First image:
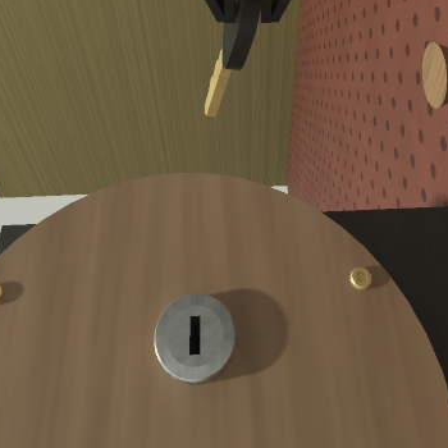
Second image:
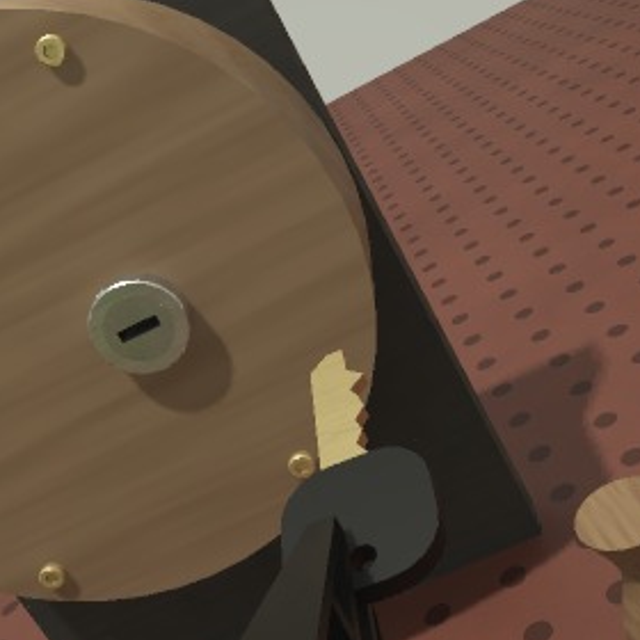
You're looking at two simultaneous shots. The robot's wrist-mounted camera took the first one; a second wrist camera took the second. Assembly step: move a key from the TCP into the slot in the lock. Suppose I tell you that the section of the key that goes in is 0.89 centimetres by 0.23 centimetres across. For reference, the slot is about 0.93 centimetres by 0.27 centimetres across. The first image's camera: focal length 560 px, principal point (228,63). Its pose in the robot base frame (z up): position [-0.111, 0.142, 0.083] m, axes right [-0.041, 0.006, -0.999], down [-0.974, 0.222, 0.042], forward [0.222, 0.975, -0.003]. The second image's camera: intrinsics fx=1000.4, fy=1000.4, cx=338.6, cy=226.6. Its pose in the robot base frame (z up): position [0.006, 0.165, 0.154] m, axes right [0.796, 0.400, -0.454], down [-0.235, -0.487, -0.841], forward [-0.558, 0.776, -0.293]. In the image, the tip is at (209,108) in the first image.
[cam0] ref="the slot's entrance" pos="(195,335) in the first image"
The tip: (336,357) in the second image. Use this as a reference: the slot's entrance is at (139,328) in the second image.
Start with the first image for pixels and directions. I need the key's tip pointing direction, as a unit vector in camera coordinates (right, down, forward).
[-0.21, 0.62, 0.76]

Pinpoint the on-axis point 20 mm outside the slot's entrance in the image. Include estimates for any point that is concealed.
(189,312)

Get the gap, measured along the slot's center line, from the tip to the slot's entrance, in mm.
41

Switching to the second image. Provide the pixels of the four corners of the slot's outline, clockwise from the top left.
(116,332), (155,314), (161,324), (123,343)

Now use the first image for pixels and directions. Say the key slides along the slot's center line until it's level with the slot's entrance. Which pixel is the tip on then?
(216,184)

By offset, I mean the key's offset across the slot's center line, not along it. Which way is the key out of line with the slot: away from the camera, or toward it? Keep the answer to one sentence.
It is out of line away from the camera.

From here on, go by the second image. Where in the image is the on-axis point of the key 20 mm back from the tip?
(349,442)

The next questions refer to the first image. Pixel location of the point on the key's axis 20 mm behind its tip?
(225,58)

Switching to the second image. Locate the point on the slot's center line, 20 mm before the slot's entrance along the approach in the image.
(119,374)

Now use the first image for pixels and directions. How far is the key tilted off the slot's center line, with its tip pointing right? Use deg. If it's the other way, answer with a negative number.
-13.0

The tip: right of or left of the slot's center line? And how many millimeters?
12 mm right

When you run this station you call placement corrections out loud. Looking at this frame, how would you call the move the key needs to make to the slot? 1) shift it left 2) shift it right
1

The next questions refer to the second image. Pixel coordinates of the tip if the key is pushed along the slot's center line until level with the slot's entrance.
(336,266)

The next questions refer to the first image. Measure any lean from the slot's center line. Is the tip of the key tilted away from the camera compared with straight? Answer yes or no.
yes

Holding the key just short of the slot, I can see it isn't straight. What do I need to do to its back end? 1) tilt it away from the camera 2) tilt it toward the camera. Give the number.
1

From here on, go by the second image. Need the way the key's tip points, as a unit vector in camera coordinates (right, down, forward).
[-0.09, -0.52, 0.85]
